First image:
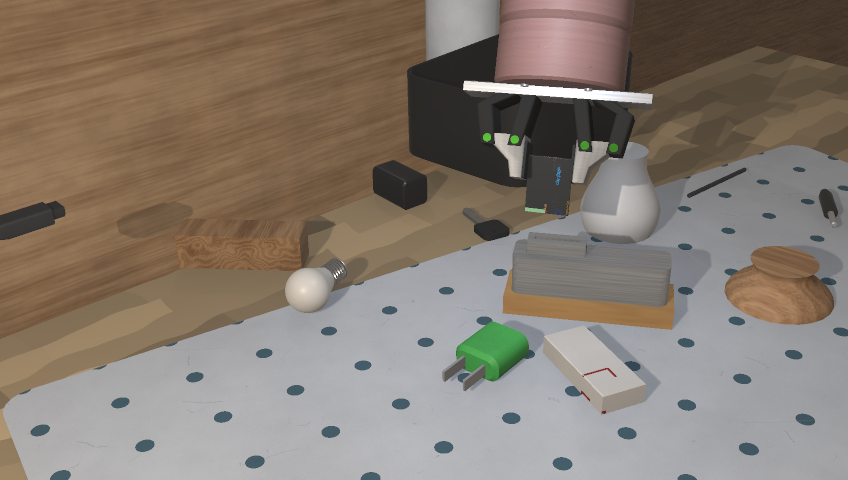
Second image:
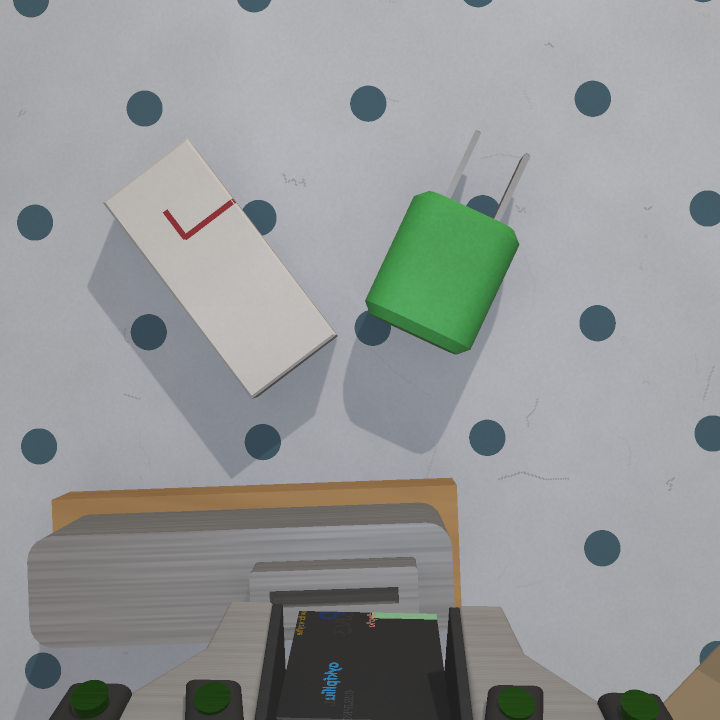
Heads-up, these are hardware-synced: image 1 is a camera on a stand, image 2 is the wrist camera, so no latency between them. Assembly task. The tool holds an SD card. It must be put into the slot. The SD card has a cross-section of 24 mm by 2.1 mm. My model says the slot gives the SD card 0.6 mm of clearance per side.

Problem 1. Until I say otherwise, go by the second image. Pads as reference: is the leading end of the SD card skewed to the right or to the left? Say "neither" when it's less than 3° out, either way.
neither
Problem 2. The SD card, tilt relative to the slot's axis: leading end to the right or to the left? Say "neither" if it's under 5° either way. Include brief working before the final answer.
Leading end at (367, 617)
20 mm back along its center line: (365, 679)
If it were straight, that would be at (367, 659)
The difference has a component of 0.2 px to the left
At about 6.63 px/mm, that's 0.2 / 6.63 = 0.0 mm
Its rear end leans asin(0.0 / 20) = 0° that way
So: neither
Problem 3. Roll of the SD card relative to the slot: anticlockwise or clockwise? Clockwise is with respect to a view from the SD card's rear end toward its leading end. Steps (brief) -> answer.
Across its leading end, its midline runs from (299, 615) to (436, 619)
Matched to the slot, that would run from (299, 619) to (436, 615)
So it's rolled about 3° clockwise
So: clockwise
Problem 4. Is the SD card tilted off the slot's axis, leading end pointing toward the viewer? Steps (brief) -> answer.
If it were straight, the SD card would be seen about 18° from end-on
It's seen about 27° from end-on
Its rear end leans 27 - 18 = 9° away from the viewer, so its leading end points toward the viewer
So: yes
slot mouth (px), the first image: (557, 238)
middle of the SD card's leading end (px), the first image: (546, 213)
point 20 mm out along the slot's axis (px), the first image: (559, 206)
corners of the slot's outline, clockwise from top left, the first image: (535, 235), (580, 239), (579, 242), (534, 238)
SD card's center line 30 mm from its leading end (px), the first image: (550, 160)
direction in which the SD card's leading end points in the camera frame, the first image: [-0.03, 0.94, 0.33]
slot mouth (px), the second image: (334, 597)
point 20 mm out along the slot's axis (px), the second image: (328, 631)
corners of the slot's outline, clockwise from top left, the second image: (269, 591), (398, 586), (399, 603), (270, 608)
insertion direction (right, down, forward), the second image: [0.01, 0.00, 1.00]
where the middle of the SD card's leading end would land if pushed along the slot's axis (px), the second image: (367, 591)
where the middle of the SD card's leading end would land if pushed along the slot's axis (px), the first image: (545, 238)
